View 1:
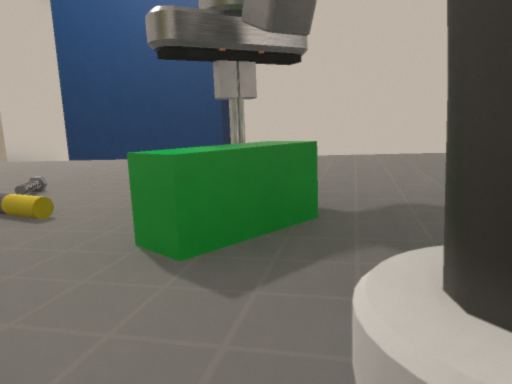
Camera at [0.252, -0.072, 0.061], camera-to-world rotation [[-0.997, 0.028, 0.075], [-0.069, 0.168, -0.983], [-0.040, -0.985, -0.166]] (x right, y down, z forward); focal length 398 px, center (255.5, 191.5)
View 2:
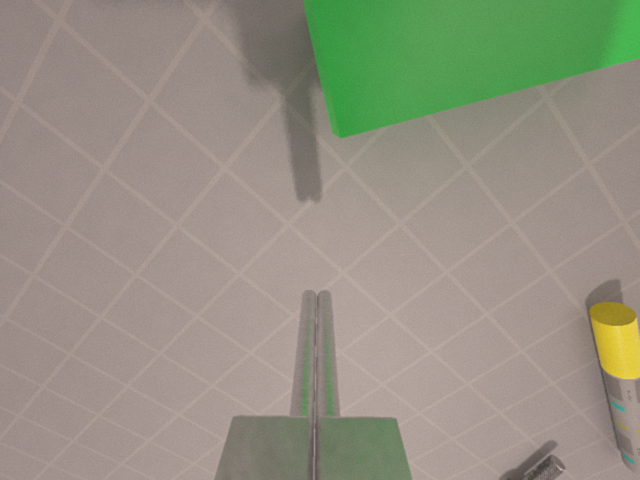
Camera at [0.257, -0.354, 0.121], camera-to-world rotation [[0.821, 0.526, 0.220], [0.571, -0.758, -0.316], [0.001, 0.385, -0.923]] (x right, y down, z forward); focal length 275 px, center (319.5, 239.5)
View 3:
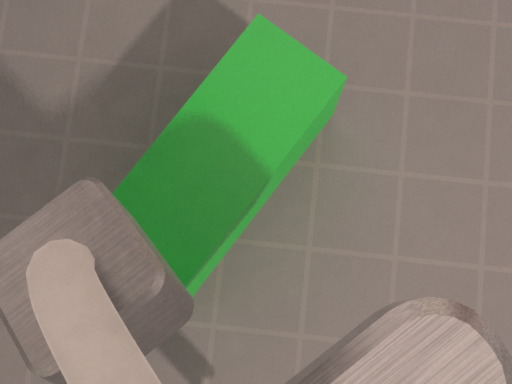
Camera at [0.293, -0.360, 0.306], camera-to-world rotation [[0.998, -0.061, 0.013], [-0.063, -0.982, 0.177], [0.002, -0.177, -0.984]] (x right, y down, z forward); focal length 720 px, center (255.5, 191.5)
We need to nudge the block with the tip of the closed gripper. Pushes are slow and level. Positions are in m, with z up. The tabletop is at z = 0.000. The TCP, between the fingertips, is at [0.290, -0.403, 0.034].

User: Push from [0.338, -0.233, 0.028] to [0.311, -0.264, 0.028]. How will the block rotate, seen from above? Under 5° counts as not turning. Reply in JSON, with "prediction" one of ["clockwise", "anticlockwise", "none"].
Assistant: {"prediction": "none"}
